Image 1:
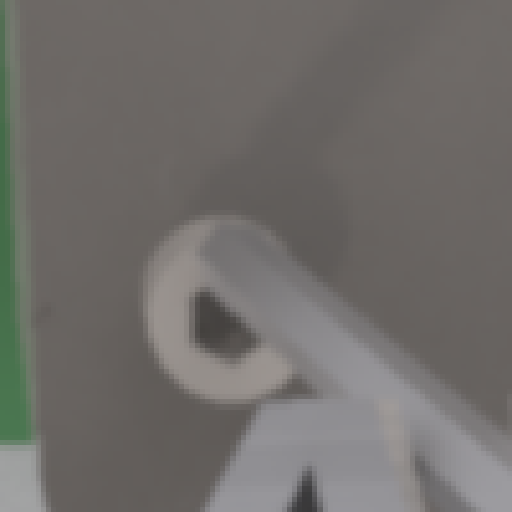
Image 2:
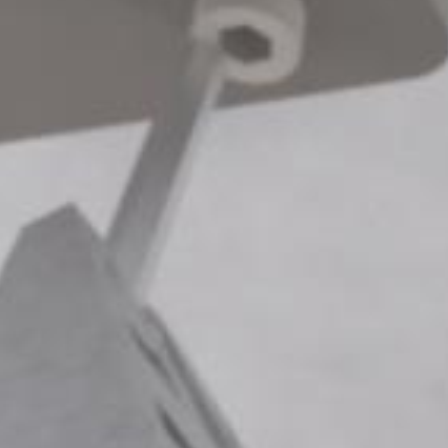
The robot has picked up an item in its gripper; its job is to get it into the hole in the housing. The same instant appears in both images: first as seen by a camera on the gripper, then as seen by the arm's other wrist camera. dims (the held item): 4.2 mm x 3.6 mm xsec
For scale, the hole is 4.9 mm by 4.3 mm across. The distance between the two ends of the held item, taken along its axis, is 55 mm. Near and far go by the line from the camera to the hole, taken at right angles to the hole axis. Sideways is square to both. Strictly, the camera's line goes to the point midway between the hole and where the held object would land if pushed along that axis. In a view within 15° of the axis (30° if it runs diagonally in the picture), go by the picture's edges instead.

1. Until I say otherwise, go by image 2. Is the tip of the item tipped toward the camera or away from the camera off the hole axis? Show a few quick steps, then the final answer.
If it were straight, the item would be seen about 48° from end-on
It's seen about 38° from end-on
Its rear end leans 48 - 38 = 10° toward the camera, so its tip points away from the camera
Answer: away
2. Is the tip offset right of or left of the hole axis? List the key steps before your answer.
Tip at (204, 56), hole at (244, 45)
Gap along the axis ≈ 0.5 mm
Pushed straight in, it lands at (205, 52)
Its miss has a component of 36.7 px left
Scale that way ≈ 12.2 px/mm
Offset = 36.7 / 12.2 = 3.0 mm
Answer: left
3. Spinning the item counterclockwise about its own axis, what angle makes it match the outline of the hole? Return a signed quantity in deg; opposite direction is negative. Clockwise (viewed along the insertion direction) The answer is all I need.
-16
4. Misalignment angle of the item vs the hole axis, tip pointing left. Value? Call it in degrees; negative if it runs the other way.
-5
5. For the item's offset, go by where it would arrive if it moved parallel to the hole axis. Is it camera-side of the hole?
No.
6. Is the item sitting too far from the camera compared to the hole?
Yes
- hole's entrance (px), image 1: (230, 319)
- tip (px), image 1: (229, 256)
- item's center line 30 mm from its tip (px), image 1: (439, 441)
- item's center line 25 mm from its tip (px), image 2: (131, 250)
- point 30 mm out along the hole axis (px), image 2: (188, 349)
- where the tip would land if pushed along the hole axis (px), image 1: (228, 254)
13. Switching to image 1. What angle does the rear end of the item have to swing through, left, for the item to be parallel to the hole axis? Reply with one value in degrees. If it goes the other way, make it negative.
+10
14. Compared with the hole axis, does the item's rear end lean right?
yes
